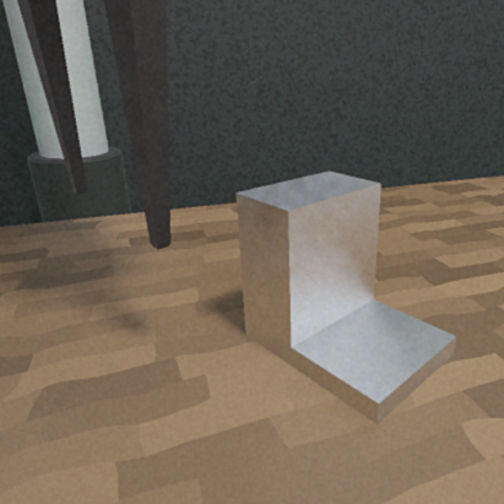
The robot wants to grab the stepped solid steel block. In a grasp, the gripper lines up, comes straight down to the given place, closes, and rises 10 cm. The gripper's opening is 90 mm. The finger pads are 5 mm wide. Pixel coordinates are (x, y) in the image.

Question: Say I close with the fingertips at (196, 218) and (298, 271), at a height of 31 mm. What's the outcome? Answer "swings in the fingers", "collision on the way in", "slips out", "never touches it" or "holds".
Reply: collision on the way in
